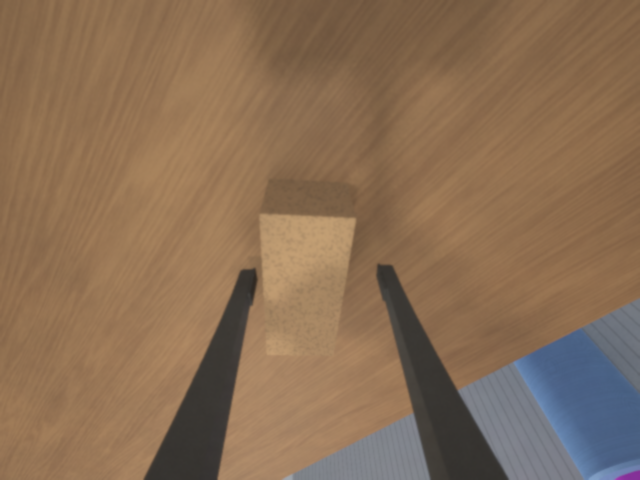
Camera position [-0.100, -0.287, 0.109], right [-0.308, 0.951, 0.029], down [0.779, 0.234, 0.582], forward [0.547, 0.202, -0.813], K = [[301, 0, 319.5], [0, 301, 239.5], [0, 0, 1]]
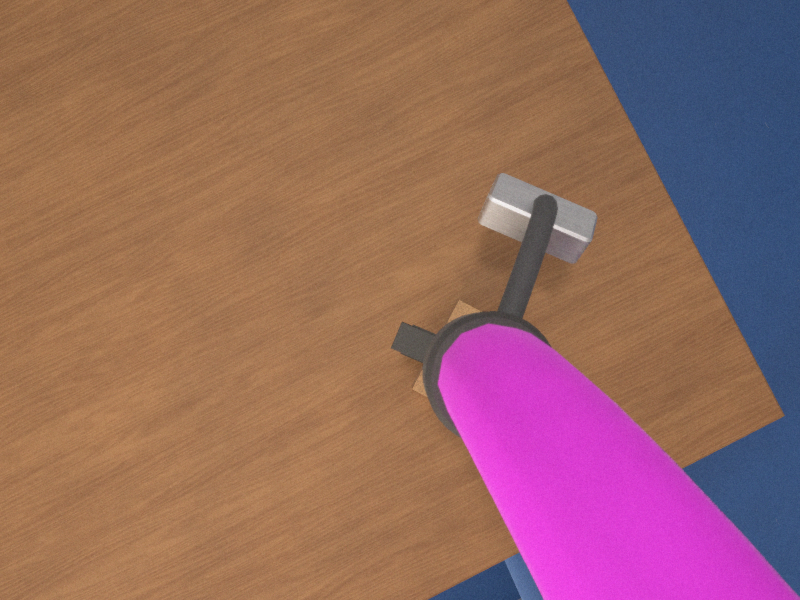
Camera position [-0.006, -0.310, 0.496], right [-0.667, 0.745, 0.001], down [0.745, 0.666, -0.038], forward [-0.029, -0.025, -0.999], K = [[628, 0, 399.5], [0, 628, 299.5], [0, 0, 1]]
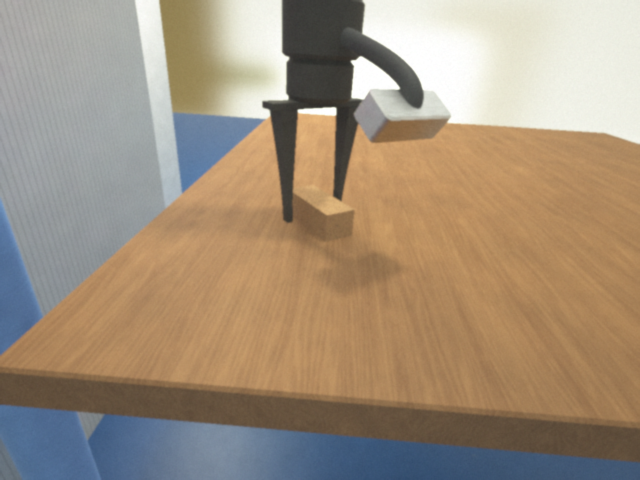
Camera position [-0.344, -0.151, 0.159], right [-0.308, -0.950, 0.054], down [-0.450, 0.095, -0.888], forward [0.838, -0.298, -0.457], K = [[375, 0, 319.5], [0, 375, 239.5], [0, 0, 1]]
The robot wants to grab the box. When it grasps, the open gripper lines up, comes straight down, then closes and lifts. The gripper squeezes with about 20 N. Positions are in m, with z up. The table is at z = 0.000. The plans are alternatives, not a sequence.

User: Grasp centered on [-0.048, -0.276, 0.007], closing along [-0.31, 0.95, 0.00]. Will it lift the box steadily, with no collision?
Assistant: Yes

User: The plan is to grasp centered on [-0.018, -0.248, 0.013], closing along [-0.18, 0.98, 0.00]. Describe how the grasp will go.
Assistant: A finger hits the box on the way in.

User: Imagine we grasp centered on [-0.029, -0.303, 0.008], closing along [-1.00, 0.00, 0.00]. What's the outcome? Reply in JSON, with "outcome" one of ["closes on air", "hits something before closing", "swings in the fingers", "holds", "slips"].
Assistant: {"outcome": "closes on air"}
